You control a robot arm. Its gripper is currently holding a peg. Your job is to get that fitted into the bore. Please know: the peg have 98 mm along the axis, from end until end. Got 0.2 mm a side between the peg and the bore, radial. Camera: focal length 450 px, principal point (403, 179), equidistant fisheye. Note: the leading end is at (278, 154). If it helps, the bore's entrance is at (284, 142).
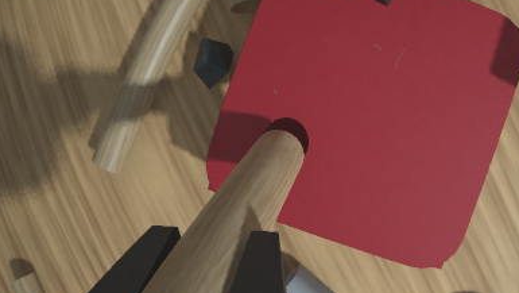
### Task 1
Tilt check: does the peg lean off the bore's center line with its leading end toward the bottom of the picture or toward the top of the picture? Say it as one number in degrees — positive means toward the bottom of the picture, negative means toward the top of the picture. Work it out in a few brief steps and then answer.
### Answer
Leading end at (278, 154)
50 mm back along its center line: (235, 224)
If it were straight, that would be at (238, 161)
The difference has a component of 64.1 px toward the bottom of the picture
At about 3.97 px/mm, that's 64.1 / 3.97 = 16.1 mm
Its tail end leans asin(16.1 / 50) = 19° that way, so its leading end points toward the top of the picture
So: -19

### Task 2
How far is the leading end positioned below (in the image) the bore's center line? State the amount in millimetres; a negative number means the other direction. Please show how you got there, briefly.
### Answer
Leading end at (278, 154), bore at (284, 142)
Gap along the axis ≈ 10.0 mm
Pushed straight in, it lands at (284, 153)
Its miss has a component of 11.3 px toward the bottom of the picture
Scale that way ≈ 2.66 px/mm
Offset = 11.3 / 2.66 = 4.2 mm
So: 4.2

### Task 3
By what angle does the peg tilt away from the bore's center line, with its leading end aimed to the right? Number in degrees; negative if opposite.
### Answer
3

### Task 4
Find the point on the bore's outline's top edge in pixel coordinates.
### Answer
(284, 117)

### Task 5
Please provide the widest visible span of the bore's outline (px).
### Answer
50

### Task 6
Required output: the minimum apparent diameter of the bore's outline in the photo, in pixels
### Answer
48

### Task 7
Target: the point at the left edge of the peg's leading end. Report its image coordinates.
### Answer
(254, 154)

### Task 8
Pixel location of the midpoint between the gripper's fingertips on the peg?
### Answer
(217, 242)

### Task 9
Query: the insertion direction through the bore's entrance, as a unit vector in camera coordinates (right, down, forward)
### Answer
[-0.07, -0.09, 0.99]

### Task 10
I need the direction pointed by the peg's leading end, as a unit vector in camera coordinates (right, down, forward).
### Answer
[-0.02, -0.41, 0.91]
